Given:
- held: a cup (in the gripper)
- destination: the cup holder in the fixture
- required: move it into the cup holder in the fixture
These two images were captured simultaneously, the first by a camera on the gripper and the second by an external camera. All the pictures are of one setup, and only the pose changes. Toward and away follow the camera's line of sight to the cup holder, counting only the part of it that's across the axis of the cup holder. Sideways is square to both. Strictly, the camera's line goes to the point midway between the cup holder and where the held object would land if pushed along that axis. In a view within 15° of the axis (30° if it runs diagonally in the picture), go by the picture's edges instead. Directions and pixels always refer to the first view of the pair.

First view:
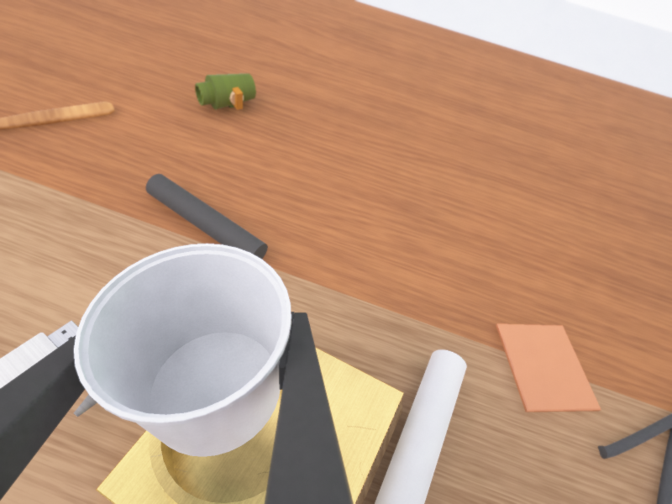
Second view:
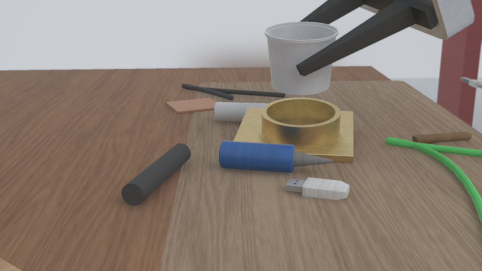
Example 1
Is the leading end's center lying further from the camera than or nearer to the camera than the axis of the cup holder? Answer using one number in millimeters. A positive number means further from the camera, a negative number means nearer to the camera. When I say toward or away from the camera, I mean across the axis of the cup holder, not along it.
4

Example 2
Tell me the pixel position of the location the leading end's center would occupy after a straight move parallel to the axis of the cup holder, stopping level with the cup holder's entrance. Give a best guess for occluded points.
[226, 413]

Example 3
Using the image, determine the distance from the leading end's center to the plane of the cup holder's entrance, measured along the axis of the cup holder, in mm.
24

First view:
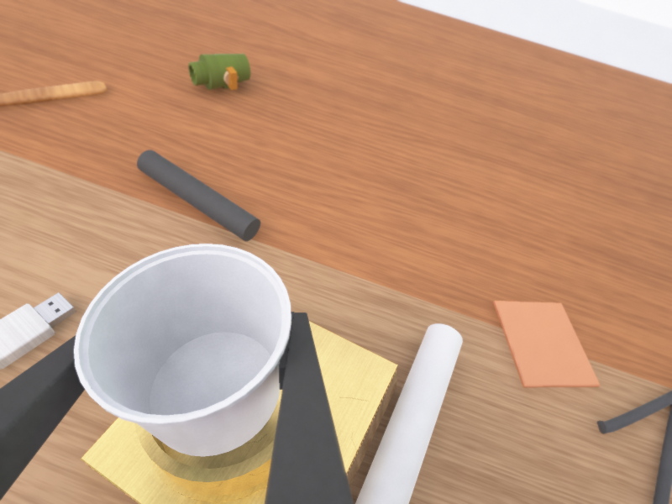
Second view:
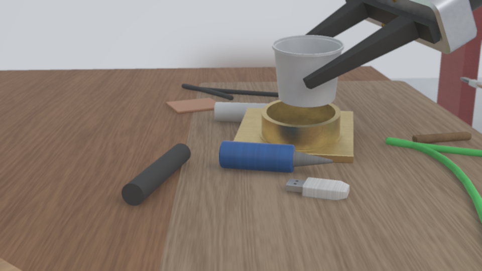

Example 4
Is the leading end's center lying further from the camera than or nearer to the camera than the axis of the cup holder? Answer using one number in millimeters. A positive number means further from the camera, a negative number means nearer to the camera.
-4

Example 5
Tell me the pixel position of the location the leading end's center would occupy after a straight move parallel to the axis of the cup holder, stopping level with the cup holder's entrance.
[221, 400]

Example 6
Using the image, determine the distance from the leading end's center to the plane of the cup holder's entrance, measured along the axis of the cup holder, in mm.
12

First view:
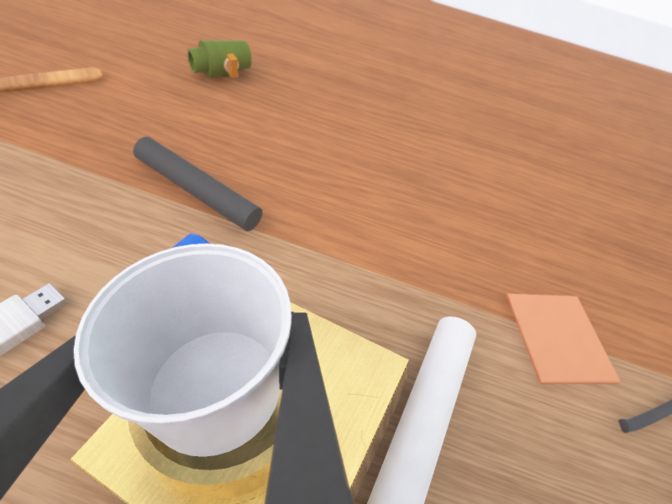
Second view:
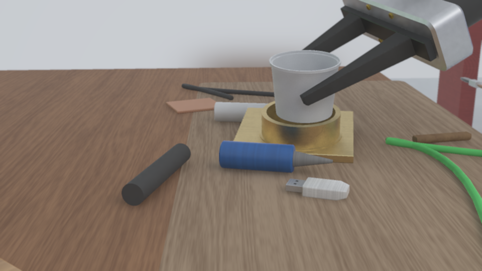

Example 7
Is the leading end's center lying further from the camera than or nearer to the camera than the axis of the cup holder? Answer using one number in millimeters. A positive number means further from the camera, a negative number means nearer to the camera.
0

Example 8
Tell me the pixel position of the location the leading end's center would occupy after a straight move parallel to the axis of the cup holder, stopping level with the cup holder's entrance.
[215, 387]

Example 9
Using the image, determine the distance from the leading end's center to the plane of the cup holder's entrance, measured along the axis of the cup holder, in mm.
0

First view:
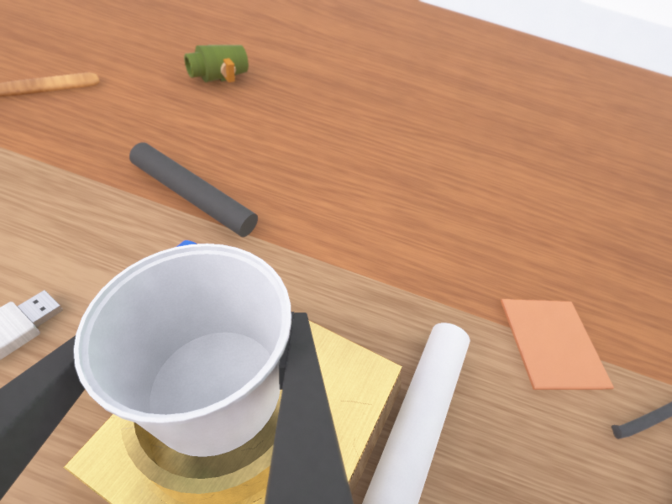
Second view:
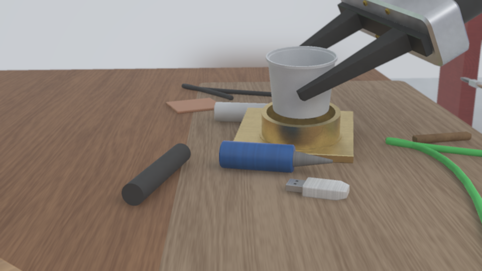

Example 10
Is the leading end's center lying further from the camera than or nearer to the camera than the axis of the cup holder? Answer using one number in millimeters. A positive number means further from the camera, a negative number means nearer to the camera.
0

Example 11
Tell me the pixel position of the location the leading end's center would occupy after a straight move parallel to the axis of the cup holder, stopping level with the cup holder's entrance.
[217, 391]

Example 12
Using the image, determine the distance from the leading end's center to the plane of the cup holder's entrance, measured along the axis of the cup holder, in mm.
3

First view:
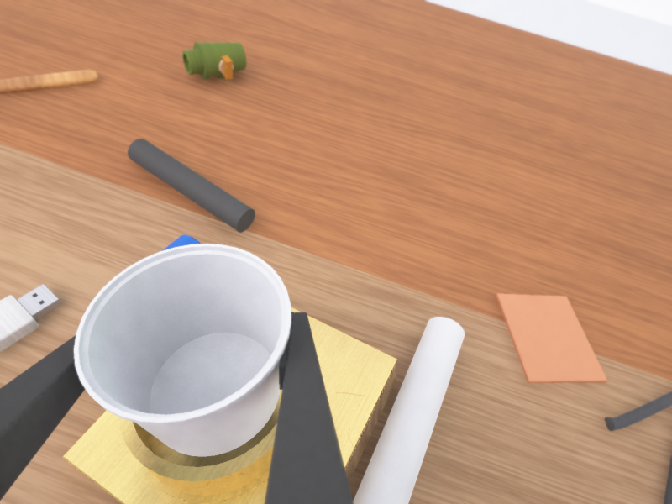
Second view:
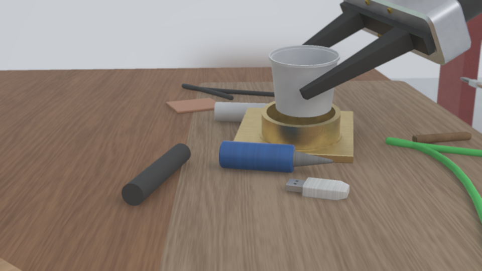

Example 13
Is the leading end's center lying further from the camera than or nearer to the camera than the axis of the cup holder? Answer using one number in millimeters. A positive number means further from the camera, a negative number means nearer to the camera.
-4

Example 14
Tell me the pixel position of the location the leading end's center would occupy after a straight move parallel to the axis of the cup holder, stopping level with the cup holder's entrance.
[217, 390]

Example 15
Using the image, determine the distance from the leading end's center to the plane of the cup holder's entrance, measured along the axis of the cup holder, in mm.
3

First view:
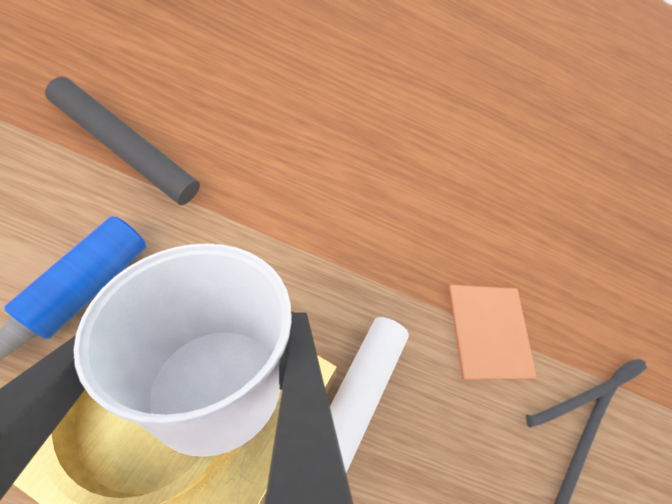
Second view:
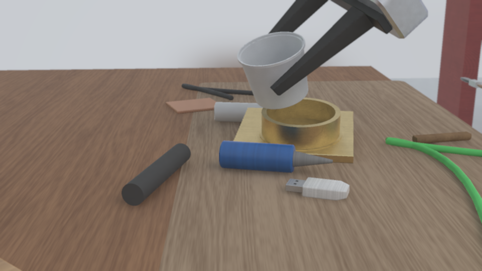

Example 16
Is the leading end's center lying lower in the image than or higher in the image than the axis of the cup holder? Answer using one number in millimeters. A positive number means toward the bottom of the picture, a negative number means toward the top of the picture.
-5

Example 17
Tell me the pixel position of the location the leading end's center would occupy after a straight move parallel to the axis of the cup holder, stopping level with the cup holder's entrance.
[218, 390]

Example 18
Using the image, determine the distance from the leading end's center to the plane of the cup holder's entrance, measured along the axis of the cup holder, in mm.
7
